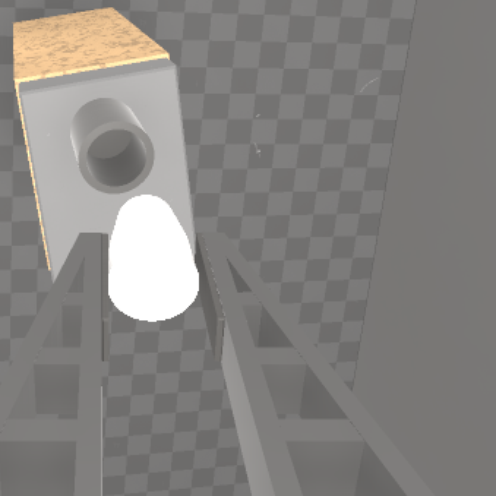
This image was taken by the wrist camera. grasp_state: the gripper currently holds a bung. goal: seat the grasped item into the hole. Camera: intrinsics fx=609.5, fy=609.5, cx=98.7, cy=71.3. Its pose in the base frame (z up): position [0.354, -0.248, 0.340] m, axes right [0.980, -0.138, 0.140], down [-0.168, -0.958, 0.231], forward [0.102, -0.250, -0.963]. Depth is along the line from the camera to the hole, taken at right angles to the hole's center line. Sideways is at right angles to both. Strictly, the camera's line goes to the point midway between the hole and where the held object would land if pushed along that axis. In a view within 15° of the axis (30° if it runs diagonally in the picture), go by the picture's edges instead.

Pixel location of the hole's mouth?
[116, 158]
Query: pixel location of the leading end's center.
[145, 219]
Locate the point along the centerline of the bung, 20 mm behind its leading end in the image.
[152, 273]
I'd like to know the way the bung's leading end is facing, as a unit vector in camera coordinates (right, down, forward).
[0.00, -0.33, 0.94]
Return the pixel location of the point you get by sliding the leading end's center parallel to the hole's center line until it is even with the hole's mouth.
[117, 157]
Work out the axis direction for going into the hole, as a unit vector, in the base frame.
[0.00, 0.00, -1.00]
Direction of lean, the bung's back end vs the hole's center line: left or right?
left
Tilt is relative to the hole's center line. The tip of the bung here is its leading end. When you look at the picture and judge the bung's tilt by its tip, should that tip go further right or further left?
The tip should go further left.
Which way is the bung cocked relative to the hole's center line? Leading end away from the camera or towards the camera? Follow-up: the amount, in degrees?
towards, 2°
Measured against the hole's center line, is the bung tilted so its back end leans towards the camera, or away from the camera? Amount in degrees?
away, 2°
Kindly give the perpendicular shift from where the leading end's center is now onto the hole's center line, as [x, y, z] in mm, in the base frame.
[-0.2, -0.1, 0.0]
